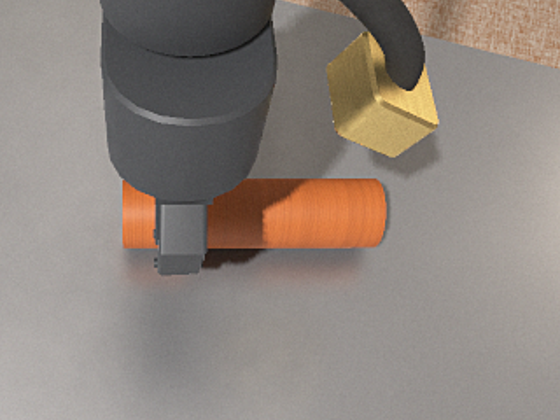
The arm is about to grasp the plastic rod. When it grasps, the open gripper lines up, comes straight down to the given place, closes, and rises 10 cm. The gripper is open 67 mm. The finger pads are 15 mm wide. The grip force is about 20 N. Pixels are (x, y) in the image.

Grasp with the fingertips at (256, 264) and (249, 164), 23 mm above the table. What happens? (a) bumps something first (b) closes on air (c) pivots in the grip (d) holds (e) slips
d
